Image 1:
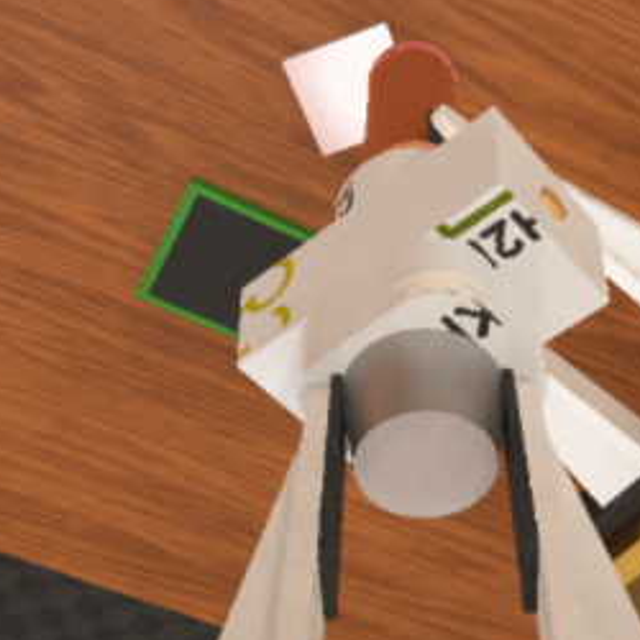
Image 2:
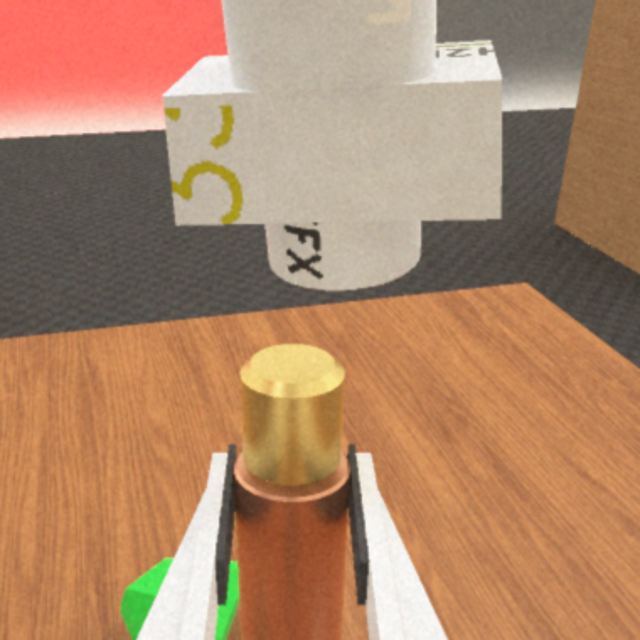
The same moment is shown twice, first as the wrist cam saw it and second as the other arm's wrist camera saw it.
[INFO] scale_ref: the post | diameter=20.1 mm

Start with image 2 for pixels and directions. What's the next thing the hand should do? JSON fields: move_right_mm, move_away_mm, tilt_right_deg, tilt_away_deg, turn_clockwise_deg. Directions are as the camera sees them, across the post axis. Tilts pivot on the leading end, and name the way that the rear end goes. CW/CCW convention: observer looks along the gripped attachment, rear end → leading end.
{"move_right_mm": -9.4, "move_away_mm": -10.0, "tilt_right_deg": 5, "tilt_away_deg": 5, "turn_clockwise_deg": 0}
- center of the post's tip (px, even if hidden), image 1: (417,242)
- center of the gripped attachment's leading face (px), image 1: (415,217)
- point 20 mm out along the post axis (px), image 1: (419,290)
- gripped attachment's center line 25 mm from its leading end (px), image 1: (419,299)
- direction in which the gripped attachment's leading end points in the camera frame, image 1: [-0.02, -0.57, 0.82]
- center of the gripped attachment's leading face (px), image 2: (344,256)
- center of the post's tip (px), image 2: (292,362)
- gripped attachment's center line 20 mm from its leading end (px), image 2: (339,151)
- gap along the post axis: 17.9 mm
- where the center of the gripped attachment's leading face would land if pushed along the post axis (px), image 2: (340,340)
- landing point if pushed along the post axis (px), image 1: (414,178)
